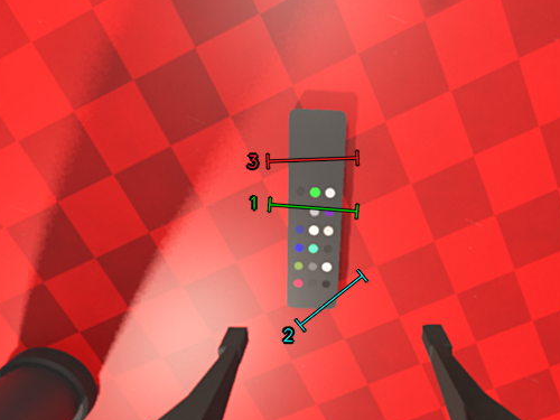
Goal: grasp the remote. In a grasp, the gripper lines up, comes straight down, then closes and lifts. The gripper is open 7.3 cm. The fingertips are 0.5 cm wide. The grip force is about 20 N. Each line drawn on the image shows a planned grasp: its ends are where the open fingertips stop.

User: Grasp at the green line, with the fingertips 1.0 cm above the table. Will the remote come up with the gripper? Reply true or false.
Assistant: true
